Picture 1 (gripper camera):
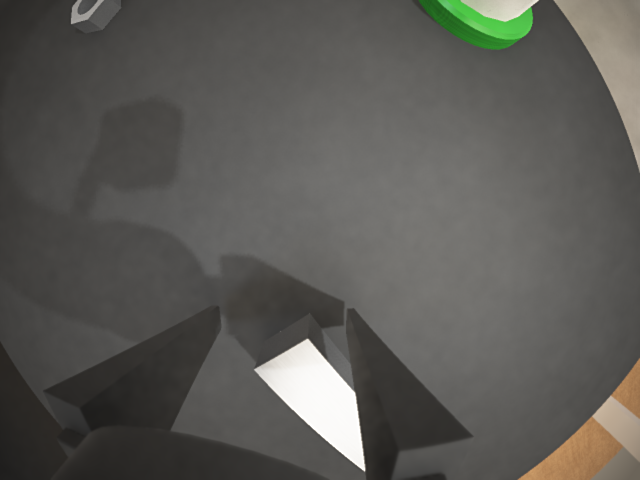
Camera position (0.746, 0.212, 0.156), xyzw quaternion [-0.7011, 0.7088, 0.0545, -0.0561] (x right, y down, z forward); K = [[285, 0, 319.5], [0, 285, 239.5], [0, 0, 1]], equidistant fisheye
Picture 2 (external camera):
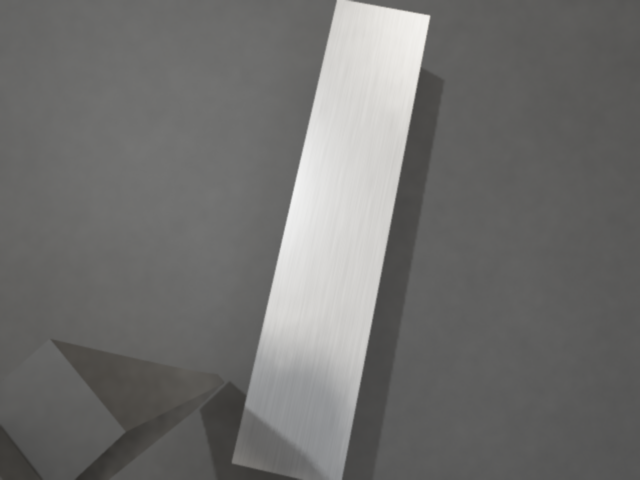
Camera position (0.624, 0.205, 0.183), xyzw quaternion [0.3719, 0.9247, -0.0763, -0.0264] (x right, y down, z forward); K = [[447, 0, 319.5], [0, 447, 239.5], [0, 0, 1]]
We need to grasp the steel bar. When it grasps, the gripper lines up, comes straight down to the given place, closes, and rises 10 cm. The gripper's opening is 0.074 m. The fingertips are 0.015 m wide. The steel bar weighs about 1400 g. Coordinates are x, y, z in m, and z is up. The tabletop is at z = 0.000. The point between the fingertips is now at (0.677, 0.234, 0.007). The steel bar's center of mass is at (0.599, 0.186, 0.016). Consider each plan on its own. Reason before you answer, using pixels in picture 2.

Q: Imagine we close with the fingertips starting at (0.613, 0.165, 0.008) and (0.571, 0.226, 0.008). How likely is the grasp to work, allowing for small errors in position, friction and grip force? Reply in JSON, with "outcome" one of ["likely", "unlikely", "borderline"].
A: Open fingertips: (274, 221) and (458, 256)
Their height above the table: 0.008 m
Way in: clear.
The fingers overlap it by 0.023 m from their tips.
Width at the pads: 0.034 m
Once gripped, the pads press on it head-on.
Weight: about 1400 g
Center of mass: (337, 230), 0.001 m horizontally from the middle of where it's gripped
The pads can hold that.
Answer: {"outcome": "likely"}

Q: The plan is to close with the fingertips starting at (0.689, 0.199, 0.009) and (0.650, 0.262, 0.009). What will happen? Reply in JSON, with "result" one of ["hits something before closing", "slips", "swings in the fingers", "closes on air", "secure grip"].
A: Open fingertips: (185, 424) and (380, 479)
Their height above the table: 0.009 m
Way in: clear.
The fingers overlap it by 0.023 m from their tips.
Width at the pads: 0.035 m
Once gripped, the pads press on it head-on.
Weight: about 1400 g
Center of mass: (337, 230), 0.082 m horizontally from the middle of where it's gripped
That's more twist than the pads can resist.
Answer: {"result": "swings in the fingers"}
